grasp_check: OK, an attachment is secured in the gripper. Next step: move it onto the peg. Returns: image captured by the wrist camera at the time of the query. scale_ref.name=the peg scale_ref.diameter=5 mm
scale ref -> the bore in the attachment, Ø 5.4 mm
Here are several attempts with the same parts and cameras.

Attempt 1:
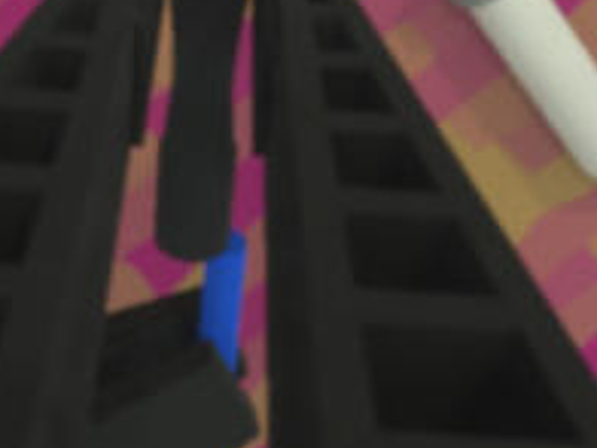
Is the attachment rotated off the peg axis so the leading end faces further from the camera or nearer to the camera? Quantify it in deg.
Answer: 0 deg
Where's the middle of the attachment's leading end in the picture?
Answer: [191, 238]
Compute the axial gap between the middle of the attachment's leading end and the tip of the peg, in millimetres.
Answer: 0 mm

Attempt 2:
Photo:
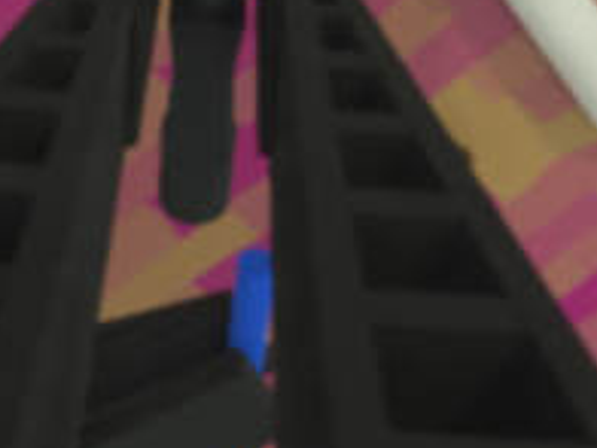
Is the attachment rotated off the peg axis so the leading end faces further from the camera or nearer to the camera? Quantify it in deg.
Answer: further, 8 deg
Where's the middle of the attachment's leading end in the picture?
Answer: [194, 197]
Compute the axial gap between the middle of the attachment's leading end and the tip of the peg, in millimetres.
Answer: 5 mm

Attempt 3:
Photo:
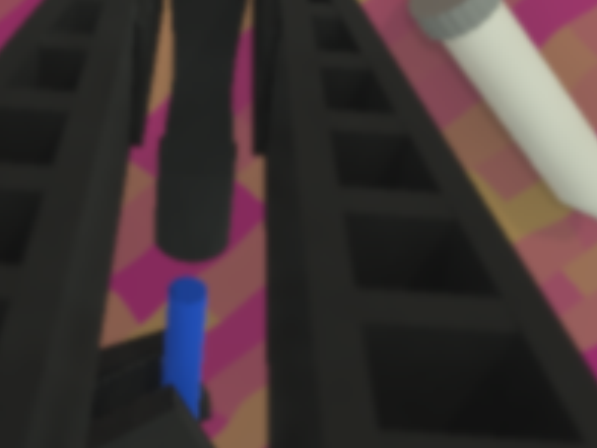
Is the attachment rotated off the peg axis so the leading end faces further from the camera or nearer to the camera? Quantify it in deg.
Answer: 0 deg
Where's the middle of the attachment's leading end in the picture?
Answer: [191, 239]
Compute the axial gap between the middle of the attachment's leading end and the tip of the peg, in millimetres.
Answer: 8 mm

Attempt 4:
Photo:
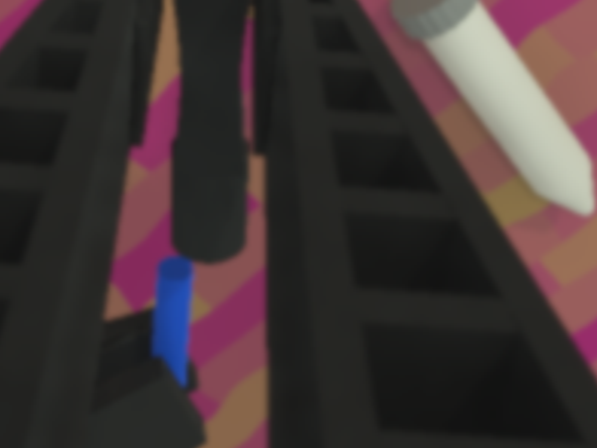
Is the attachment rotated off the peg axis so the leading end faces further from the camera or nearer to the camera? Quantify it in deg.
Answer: 0 deg
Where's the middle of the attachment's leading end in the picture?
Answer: [208, 240]
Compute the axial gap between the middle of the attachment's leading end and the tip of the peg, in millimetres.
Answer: 14 mm

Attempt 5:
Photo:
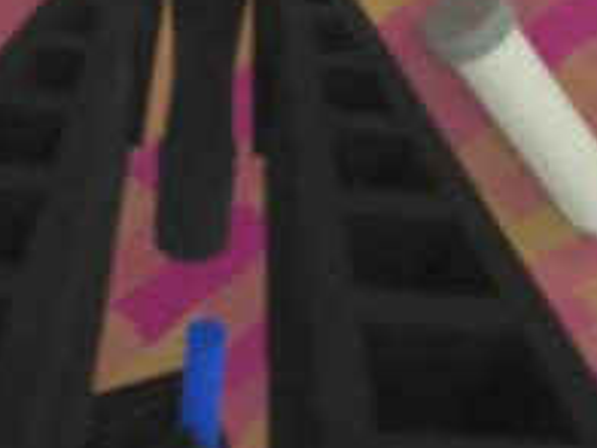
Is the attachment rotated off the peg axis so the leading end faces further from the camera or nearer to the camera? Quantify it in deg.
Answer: 0 deg
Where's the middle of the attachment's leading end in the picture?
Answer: [191, 239]
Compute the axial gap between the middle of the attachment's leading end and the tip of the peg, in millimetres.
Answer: 12 mm
